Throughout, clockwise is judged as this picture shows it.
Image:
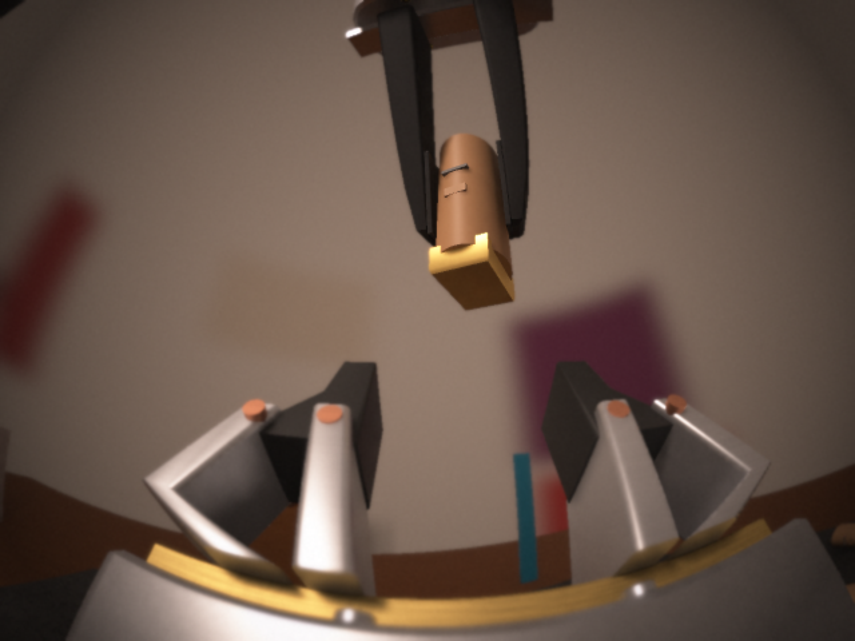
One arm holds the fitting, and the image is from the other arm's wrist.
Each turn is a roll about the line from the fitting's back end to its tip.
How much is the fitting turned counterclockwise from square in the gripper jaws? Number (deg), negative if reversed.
11.9
